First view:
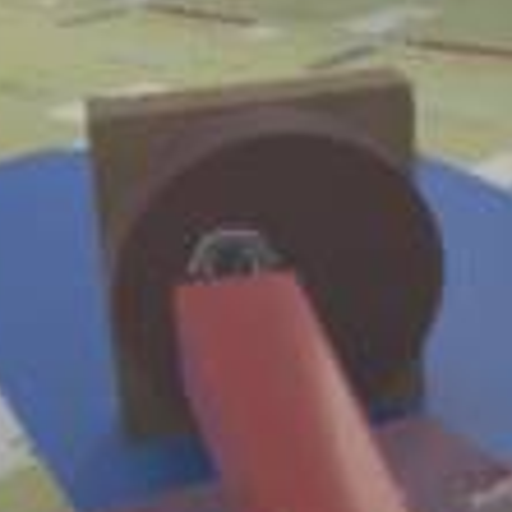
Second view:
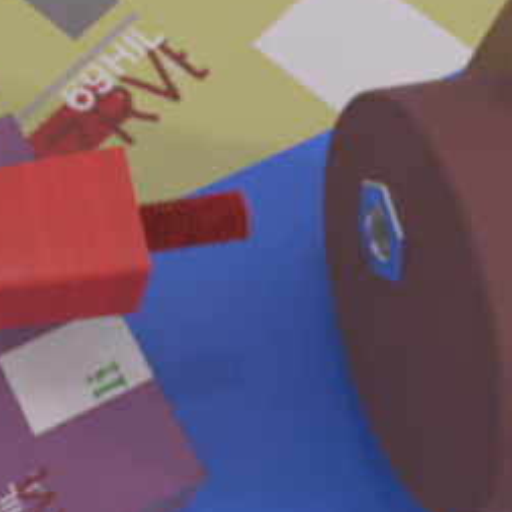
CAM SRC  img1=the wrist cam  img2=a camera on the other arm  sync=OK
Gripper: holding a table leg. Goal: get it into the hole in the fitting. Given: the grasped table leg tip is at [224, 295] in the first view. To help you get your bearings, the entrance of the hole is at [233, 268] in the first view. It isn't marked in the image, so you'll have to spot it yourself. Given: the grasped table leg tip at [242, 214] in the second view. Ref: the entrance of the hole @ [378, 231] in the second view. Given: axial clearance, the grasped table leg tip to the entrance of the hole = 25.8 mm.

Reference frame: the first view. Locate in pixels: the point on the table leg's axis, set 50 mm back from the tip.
[266, 393]

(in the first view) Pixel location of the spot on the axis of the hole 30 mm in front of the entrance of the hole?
[256, 320]

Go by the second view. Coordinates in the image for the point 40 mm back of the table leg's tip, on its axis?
[30, 245]

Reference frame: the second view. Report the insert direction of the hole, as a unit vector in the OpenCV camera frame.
[0.98, -0.16, 0.08]

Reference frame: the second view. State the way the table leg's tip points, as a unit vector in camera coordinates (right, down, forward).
[0.98, -0.13, 0.13]

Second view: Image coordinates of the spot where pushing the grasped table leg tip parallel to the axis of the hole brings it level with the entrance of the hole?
[376, 192]

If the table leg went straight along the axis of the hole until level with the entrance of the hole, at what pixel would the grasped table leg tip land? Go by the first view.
[207, 251]

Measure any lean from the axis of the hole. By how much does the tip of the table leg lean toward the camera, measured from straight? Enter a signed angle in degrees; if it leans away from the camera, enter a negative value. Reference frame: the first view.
-3°

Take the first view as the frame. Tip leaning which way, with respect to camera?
Away from the camera.

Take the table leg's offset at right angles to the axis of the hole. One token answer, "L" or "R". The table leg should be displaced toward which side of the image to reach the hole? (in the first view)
R

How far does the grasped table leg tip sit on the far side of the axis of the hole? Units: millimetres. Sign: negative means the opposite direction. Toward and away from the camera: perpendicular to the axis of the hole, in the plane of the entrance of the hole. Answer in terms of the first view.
-6.4

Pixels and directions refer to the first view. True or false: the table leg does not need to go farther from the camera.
False
